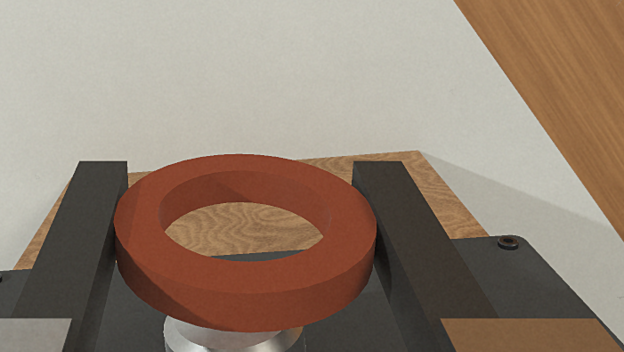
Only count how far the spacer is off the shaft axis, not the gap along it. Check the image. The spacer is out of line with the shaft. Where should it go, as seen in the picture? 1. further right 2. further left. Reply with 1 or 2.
2
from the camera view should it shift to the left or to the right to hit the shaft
to the left
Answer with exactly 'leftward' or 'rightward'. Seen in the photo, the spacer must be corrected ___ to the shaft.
leftward
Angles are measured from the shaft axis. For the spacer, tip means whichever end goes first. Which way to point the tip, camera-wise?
Toward the camera.
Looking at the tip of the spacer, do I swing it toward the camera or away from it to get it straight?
Toward
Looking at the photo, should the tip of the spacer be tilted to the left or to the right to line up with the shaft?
To the right.
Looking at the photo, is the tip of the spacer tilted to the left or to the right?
To the left.
